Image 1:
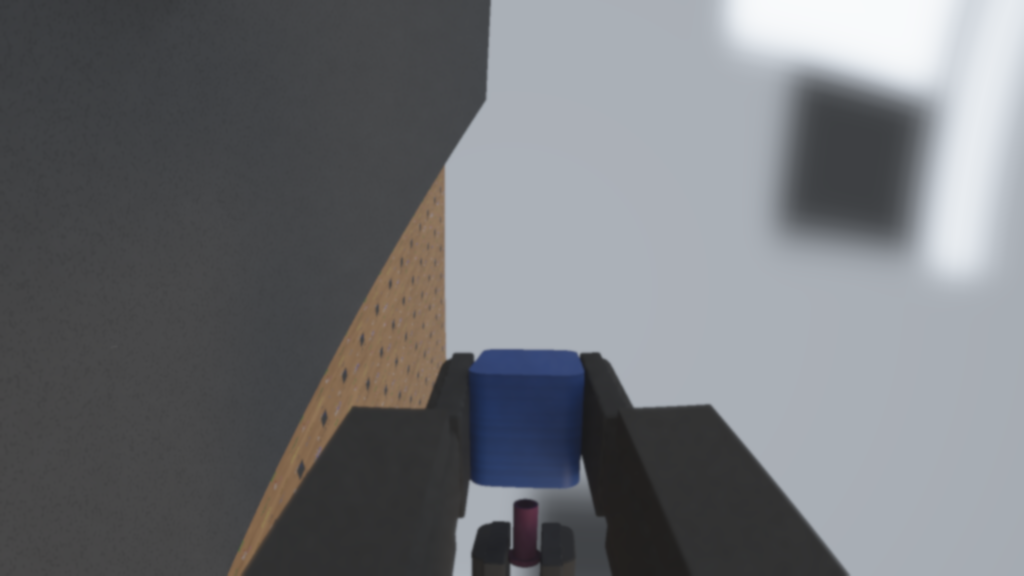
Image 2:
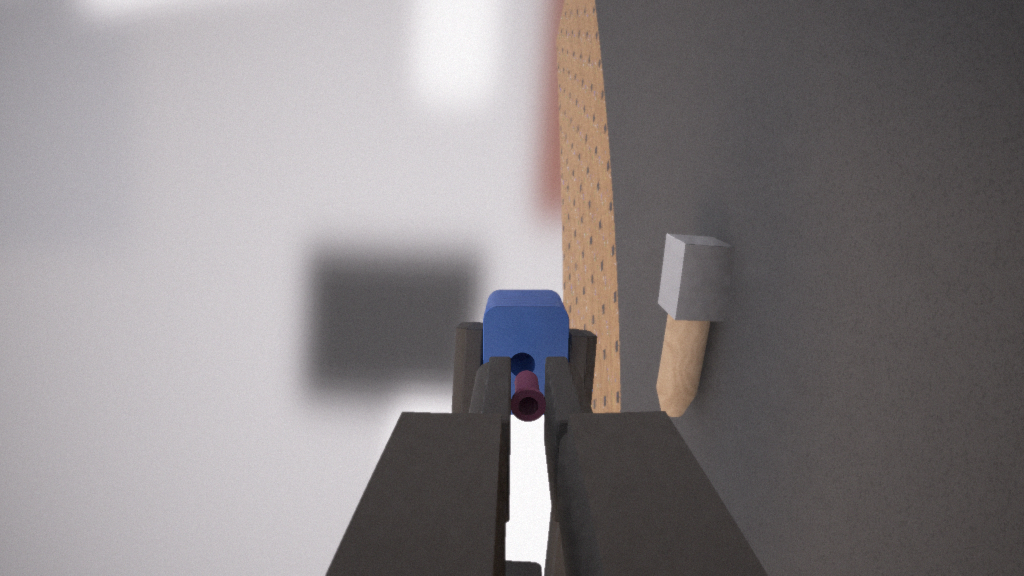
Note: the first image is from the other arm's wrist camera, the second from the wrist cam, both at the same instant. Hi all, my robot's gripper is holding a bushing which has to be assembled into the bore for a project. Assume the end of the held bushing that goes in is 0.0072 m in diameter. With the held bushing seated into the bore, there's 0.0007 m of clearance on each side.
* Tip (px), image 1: (525, 503)
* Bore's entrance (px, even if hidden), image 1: (530, 462)
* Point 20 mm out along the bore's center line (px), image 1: (529, 524)
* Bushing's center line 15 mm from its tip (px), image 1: (524, 548)
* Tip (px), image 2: (526, 381)
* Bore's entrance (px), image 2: (522, 365)
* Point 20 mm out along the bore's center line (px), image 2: (523, 386)
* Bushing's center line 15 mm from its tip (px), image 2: (527, 400)
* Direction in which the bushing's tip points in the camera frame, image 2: [0.00, -0.18, 0.98]
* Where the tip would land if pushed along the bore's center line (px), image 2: (525, 368)
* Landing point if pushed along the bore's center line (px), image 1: (526, 463)
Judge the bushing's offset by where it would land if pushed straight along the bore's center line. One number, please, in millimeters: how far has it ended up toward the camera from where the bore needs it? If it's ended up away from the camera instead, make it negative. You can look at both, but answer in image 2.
-1.1 mm
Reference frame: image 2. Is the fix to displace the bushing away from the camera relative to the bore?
No
